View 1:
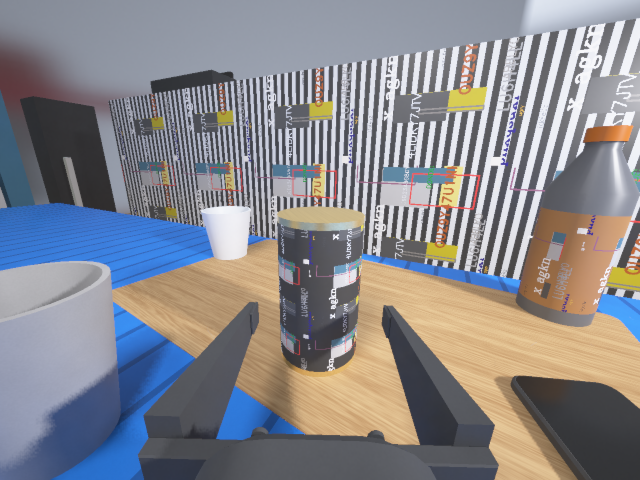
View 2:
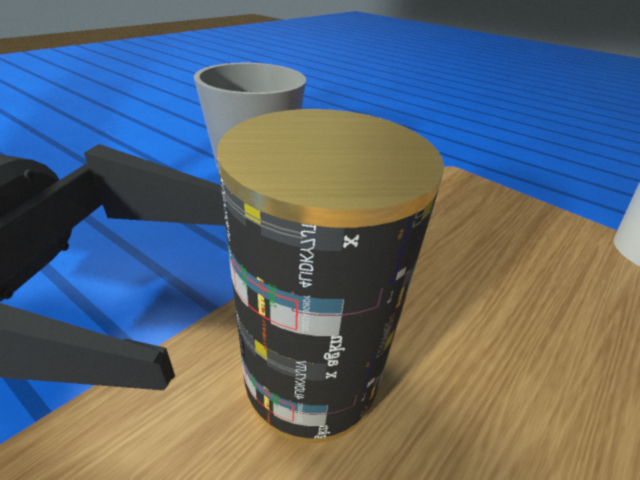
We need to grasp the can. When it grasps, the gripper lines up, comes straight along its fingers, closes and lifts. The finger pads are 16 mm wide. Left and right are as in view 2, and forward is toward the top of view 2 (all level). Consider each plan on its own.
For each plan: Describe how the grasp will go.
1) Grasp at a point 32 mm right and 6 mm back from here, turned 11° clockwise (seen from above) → It's held firmly, and lifts cleanly.
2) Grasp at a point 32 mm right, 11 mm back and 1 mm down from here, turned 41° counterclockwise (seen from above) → It's held firmly, and lifts cleanly.
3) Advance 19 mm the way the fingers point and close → It slips out as the fingers close.
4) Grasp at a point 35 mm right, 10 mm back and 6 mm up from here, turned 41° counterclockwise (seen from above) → It's held firmly, and lifts cleanly.
